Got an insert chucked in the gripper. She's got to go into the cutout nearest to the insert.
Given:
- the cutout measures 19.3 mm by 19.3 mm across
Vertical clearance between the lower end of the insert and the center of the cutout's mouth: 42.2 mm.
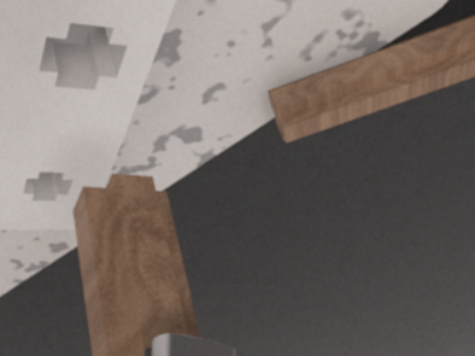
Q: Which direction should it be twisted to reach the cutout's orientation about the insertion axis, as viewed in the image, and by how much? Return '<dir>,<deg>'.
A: counterclockwise,1.9

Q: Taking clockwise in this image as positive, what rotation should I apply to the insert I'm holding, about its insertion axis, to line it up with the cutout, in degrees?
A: -1.9°

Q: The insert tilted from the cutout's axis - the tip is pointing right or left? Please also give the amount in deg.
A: right, 1.7 degrees

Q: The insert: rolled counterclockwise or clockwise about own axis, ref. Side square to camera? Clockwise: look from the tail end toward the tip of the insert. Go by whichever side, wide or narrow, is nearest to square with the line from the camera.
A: clockwise

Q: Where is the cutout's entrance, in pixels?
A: (83, 58)

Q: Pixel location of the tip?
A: (119, 201)

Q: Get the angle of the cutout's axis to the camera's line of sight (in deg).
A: 42.2 degrees

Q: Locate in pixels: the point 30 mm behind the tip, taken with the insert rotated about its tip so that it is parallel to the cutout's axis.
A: (149, 336)

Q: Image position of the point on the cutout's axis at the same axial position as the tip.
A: (113, 201)

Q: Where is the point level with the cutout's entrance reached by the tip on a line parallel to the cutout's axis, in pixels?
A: (88, 58)
